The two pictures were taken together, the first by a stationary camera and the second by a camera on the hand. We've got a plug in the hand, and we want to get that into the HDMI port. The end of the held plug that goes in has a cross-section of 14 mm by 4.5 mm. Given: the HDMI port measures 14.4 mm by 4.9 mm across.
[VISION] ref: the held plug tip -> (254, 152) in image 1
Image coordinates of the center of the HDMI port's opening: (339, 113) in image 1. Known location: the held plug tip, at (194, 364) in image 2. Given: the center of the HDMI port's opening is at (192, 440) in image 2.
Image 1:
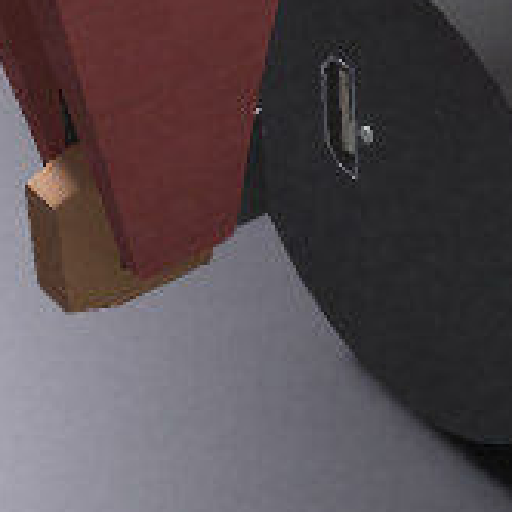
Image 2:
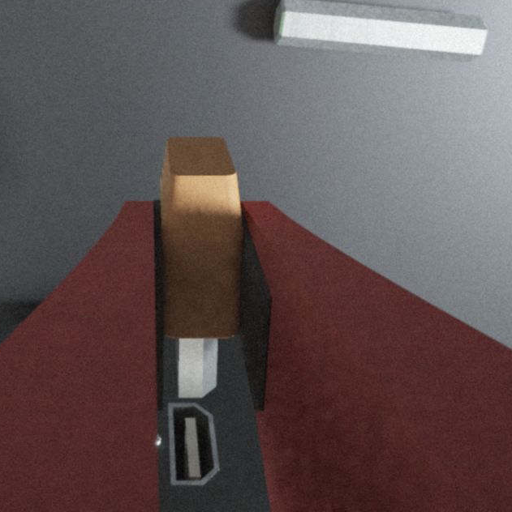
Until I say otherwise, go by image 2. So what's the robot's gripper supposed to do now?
It's lined up and straight, so slide it straight in.
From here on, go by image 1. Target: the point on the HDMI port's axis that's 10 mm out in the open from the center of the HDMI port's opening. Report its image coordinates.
(268, 146)
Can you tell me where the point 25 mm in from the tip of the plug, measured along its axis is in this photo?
(66, 240)
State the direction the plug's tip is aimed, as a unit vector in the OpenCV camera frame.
[0.85, -0.34, 0.40]
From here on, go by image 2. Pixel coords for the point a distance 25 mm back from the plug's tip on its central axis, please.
(198, 175)
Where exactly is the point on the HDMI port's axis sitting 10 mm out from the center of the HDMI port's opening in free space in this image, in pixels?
(194, 377)
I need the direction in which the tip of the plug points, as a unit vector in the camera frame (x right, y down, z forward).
[0.01, 0.93, 0.36]
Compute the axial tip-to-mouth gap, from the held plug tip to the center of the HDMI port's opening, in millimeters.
11.9 mm
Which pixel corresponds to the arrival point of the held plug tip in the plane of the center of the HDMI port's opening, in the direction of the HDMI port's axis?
(192, 440)
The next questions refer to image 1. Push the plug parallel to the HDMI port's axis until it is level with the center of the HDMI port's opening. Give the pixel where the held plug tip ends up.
(339, 113)
